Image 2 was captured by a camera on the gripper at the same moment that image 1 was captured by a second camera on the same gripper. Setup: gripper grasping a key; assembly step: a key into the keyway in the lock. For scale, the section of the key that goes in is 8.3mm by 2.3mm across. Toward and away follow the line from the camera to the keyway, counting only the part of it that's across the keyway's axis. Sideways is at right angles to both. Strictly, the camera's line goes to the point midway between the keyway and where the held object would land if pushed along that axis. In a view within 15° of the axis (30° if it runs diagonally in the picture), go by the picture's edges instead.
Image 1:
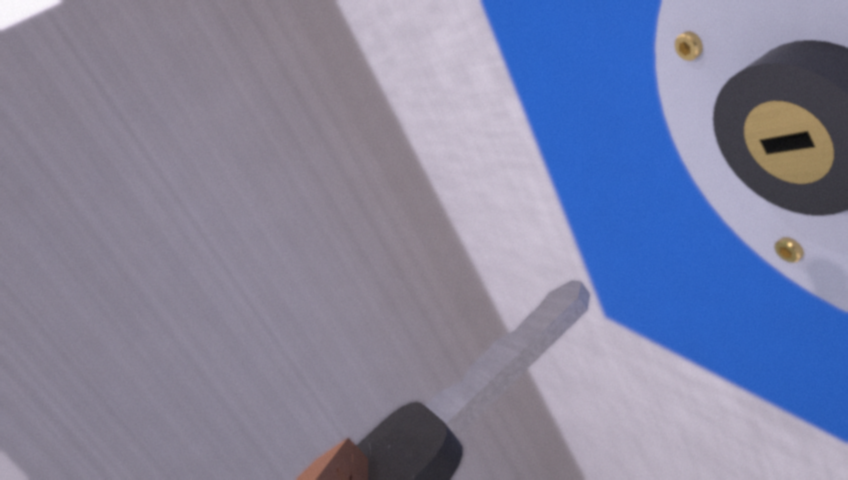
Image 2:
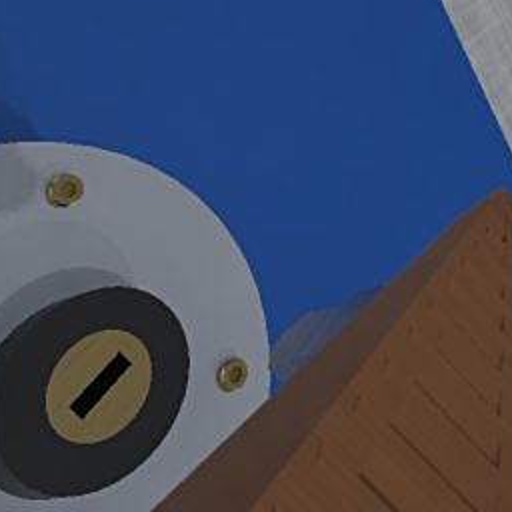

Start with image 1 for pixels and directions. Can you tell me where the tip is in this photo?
(581, 286)
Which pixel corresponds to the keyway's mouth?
(786, 143)
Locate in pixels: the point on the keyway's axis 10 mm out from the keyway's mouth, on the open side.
(741, 176)
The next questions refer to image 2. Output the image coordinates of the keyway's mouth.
(101, 384)
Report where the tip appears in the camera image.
(283, 347)
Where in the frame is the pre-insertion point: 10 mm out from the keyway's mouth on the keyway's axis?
(138, 376)
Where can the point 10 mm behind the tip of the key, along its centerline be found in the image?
(330, 331)
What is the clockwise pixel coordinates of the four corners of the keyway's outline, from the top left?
(119, 350), (132, 363), (81, 420), (68, 407)
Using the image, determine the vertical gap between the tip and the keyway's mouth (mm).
41.1 mm
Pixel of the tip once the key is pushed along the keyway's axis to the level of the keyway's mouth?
(106, 386)
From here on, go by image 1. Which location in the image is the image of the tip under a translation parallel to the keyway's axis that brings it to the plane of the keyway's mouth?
(783, 138)
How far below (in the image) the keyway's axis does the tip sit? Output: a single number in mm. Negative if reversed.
-0.8
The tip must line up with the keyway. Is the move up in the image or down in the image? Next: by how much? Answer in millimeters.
Down, 0.8 mm
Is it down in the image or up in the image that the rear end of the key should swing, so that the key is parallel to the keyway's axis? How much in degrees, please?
Up, 7 degrees
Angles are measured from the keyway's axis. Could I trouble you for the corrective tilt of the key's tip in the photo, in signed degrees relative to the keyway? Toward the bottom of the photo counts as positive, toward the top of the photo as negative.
+7°
